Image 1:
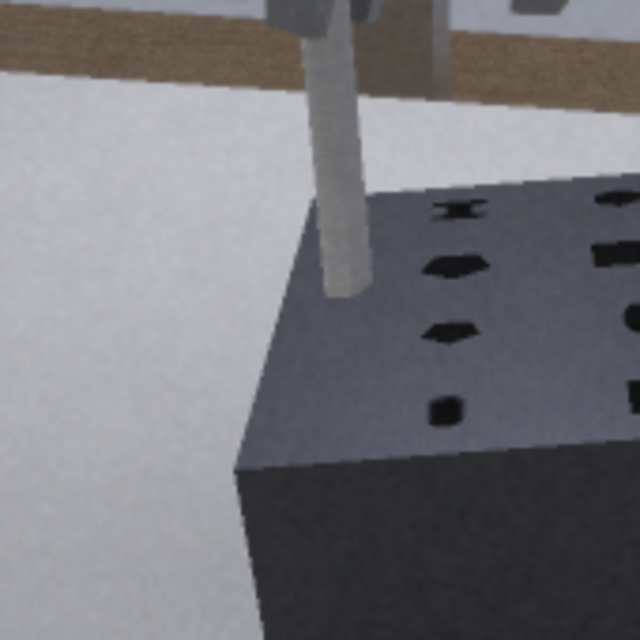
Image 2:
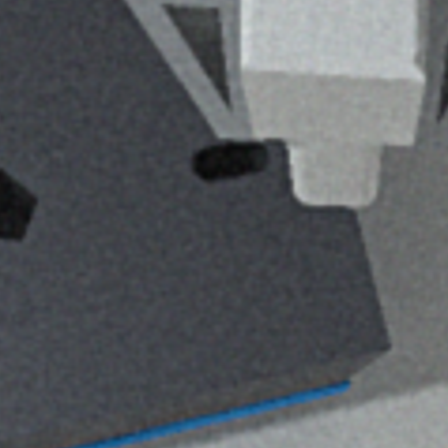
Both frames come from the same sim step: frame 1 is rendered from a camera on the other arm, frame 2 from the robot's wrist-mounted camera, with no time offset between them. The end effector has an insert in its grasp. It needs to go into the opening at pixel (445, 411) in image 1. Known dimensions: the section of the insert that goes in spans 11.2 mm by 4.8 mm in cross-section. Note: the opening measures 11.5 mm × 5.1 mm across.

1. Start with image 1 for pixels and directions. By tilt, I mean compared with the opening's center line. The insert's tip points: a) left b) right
a
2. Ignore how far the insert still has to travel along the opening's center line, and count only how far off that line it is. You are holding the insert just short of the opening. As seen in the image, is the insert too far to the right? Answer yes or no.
No
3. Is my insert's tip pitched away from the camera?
No.
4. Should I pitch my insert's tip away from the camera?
Yes.
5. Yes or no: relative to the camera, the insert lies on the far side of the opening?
No
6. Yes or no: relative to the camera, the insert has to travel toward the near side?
No
